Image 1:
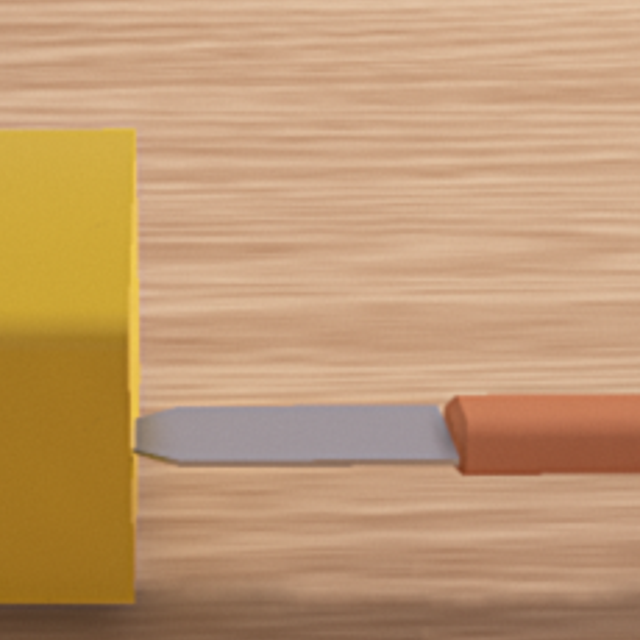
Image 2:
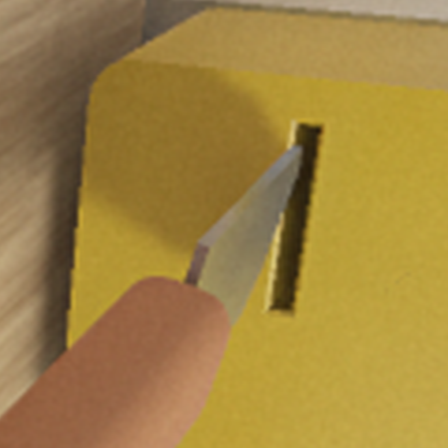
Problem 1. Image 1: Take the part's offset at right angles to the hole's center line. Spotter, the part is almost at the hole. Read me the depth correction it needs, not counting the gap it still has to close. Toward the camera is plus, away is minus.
+1.1 mm
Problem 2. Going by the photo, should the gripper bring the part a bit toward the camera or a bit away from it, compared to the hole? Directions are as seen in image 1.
A bit toward the camera, 1.1 mm.
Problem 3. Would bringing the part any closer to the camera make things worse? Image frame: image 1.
No
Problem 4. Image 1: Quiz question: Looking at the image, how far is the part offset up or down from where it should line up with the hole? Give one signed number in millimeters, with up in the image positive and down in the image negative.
-1.7 mm
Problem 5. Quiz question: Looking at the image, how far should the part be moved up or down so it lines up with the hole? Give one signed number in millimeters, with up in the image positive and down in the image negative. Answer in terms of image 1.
+1.7 mm
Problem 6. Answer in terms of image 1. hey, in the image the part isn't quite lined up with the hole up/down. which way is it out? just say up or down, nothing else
down
